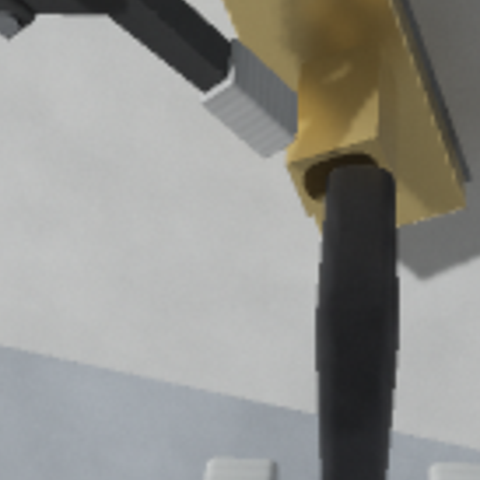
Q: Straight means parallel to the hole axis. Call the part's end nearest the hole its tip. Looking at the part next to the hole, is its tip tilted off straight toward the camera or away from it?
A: Its tip is tilted off away from the camera.
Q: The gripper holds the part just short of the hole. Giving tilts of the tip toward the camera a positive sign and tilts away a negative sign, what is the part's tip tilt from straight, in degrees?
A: -5°
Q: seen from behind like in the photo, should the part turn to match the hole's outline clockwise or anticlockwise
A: anticlockwise
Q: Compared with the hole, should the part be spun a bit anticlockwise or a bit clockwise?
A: anticlockwise
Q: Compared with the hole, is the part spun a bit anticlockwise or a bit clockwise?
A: clockwise
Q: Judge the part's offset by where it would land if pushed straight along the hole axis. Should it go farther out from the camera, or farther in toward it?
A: Farther out from the camera, 2.3 mm.
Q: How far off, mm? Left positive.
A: -3.7 mm
